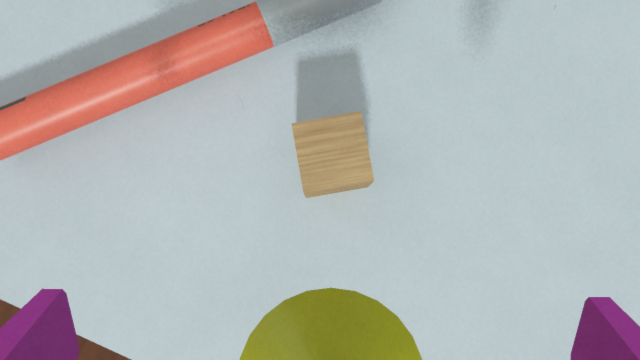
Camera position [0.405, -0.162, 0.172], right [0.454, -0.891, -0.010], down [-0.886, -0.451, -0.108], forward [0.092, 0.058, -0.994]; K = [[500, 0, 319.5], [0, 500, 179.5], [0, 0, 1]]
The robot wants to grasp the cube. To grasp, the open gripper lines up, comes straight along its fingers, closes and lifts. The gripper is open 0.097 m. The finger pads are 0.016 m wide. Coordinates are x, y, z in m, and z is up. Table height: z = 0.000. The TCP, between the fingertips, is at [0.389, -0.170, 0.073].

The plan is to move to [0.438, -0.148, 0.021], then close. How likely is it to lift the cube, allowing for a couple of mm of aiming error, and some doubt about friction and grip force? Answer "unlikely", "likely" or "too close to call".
too close to call

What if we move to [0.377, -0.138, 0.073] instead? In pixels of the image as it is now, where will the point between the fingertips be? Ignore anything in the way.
[149, 307]

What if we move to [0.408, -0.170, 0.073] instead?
[367, 235]

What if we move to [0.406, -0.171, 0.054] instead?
[362, 248]

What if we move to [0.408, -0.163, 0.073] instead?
[337, 220]

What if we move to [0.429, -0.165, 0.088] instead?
[402, 112]

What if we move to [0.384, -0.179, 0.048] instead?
[346, 341]

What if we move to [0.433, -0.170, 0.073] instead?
[423, 125]

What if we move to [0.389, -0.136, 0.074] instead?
[170, 244]
